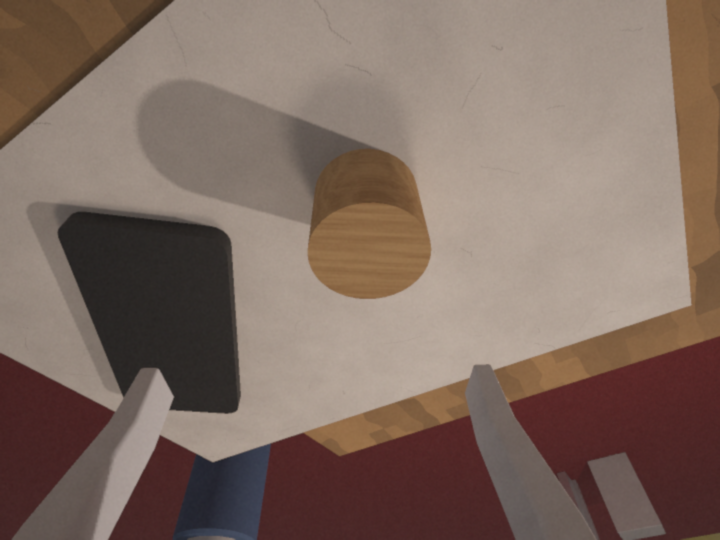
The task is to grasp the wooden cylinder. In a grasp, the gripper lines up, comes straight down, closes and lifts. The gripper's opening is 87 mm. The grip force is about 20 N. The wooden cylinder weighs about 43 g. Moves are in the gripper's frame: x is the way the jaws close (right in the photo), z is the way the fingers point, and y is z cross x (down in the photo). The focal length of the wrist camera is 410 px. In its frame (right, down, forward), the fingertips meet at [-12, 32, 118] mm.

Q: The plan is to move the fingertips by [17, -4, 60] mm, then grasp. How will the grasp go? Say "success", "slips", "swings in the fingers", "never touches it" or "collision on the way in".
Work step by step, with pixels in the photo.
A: Open fingertips: [259, 244] and [481, 243]
Their height above the table: 35 mm
Way in: clear.
The fingers overlap it by 7 mm from their tips.
Width at the pads: 46 mm
Once gripped, the pads press on it head-on.
Weight: about 43 g
Center of mass: [367, 223], 0 mm horizontally from the middle of where it's gripped
The pads can hold that.
Answer: success

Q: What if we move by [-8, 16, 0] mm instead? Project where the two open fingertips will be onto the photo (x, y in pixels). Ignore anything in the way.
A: [154, 413] and [433, 409]

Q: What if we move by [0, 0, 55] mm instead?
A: [214, 261] and [438, 259]

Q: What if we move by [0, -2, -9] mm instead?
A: [152, 408] and [476, 404]

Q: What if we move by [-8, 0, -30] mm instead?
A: [86, 499] and [463, 492]
